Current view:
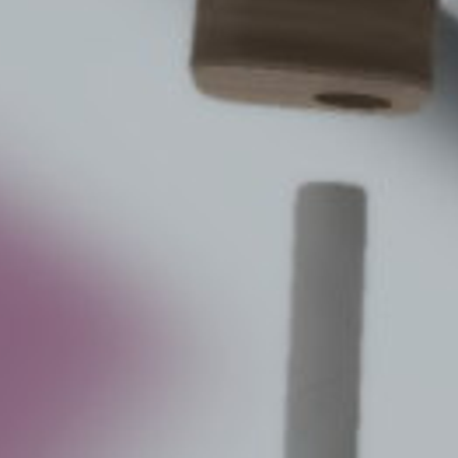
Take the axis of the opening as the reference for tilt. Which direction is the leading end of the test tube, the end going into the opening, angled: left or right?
left
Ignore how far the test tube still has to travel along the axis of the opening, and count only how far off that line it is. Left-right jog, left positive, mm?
-1.7 mm
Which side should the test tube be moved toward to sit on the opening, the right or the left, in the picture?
right
